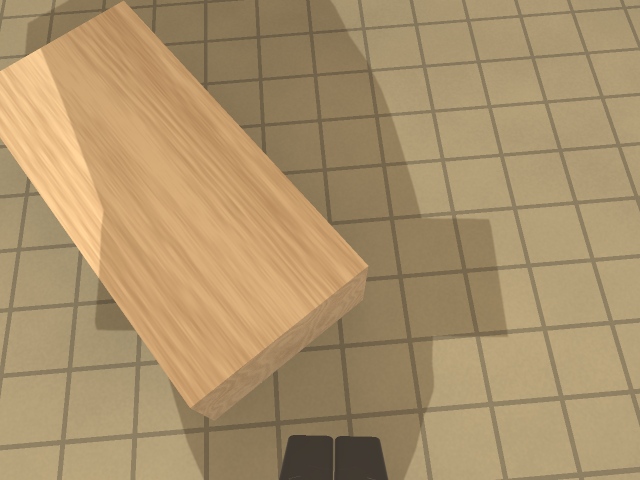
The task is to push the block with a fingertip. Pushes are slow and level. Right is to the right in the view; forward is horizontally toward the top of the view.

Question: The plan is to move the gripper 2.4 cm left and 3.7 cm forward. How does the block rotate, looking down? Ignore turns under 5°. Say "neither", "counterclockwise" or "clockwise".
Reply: neither

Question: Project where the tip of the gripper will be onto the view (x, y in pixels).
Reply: (227, 298)

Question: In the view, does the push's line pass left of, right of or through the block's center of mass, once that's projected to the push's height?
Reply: Through it
